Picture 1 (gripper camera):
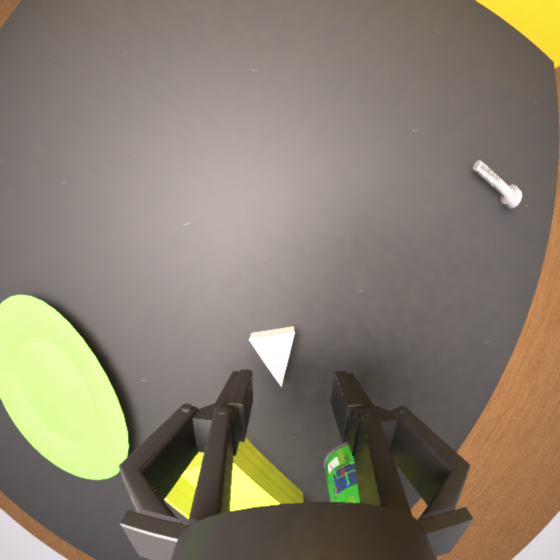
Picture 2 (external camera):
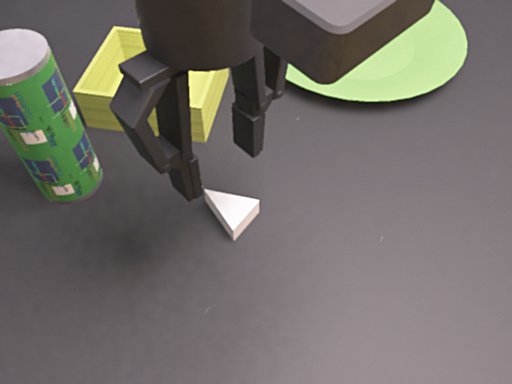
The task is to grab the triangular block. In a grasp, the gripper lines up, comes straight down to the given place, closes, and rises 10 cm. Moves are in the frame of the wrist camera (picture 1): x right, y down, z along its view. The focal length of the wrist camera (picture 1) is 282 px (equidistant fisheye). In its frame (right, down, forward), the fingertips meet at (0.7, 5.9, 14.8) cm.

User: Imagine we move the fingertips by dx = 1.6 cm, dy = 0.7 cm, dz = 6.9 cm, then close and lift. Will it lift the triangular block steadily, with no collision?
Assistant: No

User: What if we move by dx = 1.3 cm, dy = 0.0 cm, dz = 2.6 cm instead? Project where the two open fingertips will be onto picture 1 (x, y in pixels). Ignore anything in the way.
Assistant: (276, 371) and (344, 371)

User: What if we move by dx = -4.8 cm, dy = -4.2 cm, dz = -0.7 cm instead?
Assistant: (161, 311) and (241, 315)

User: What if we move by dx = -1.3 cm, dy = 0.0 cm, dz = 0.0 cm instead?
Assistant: (229, 385) and (308, 388)

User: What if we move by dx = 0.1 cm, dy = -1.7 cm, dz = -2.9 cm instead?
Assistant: (247, 376) and (346, 377)
